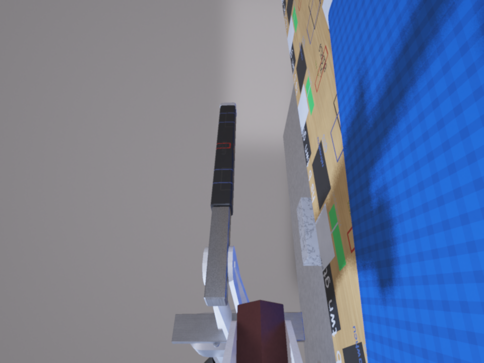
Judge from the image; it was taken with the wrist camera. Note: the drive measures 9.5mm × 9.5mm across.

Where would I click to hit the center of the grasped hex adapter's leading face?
(260, 308)
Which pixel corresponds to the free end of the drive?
(215, 302)
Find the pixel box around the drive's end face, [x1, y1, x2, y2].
[205, 299, 226, 306]
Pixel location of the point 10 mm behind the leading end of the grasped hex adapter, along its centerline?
(261, 334)
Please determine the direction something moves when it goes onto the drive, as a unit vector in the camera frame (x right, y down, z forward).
[0.00, -0.75, 0.66]
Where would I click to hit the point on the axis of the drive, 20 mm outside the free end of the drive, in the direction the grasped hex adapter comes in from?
(212, 355)
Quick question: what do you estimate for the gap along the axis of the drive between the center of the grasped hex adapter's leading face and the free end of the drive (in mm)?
2.9
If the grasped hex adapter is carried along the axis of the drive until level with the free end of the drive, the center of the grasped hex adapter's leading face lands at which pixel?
(260, 301)
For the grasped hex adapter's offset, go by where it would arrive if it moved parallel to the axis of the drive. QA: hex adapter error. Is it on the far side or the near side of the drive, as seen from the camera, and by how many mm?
Near side, 2.1 mm
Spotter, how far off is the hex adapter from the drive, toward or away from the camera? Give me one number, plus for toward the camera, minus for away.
+2.1 mm
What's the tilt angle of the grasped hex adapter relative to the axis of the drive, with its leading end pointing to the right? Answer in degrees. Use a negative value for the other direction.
0
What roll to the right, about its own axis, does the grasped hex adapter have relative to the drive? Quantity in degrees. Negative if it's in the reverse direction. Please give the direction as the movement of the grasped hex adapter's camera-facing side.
-1
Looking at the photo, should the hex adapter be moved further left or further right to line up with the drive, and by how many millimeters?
Further left, 19.1 mm
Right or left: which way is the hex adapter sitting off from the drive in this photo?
right
